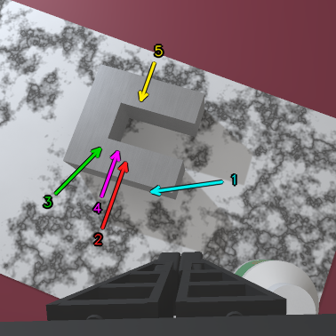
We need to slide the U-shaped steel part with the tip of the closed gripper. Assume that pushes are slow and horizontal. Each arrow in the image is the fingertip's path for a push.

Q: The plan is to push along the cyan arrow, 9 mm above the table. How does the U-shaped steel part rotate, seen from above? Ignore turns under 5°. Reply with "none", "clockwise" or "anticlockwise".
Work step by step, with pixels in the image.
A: The push goes from [221, 181] to [152, 191].
In the image, it goes mostly left.
The center of mass is at [133, 131].
The push's line passes below the center of mass.
Pushing left, below the center of mass, turns it clockwise.
Answer: clockwise
